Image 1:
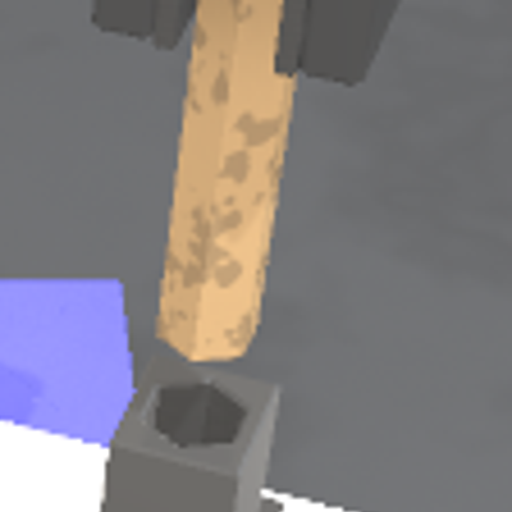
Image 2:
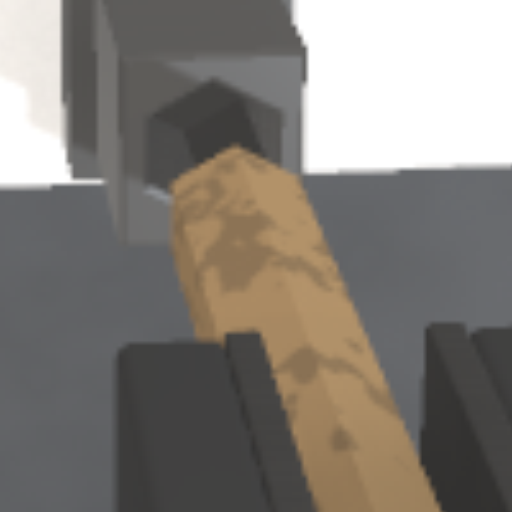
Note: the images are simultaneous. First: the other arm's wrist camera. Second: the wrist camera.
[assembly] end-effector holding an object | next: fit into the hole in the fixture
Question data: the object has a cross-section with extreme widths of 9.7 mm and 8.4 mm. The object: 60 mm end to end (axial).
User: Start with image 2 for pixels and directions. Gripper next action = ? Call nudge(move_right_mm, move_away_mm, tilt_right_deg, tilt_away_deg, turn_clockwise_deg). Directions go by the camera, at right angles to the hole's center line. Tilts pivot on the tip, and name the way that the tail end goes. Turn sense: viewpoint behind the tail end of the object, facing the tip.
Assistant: nudge(0.1, 0.0, 0, 0, 0)
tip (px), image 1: (206, 334)
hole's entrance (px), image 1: (195, 412)
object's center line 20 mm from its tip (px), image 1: (230, 160)
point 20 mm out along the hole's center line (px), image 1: (219, 246)
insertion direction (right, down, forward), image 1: [0.00, 0.68, 0.73]
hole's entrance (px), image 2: (212, 151)
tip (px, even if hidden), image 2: (233, 209)
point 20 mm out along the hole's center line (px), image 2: (258, 278)
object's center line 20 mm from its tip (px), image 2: (284, 353)
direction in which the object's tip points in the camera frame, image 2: [-0.04, -0.33, 0.94]
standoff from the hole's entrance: 9.7 mm
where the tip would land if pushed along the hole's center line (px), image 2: (212, 151)
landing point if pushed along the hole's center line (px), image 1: (195, 412)
